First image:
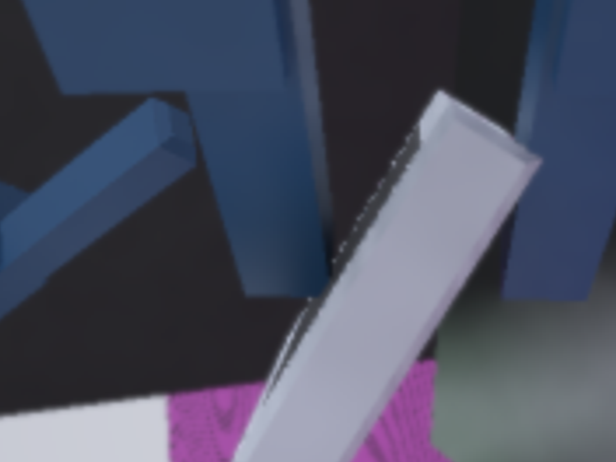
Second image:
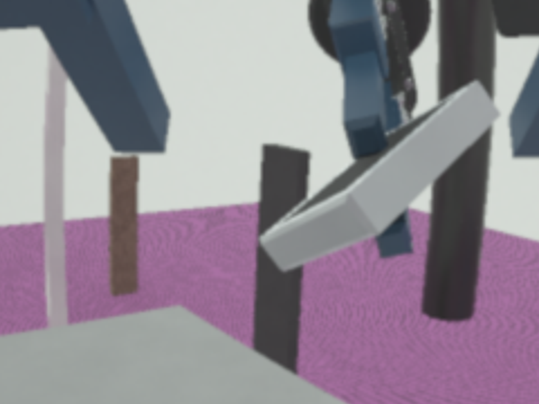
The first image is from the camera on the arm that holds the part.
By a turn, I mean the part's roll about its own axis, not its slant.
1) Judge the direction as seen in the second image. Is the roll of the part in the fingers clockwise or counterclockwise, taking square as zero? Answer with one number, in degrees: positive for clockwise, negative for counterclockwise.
-31
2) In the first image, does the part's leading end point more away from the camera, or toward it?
away
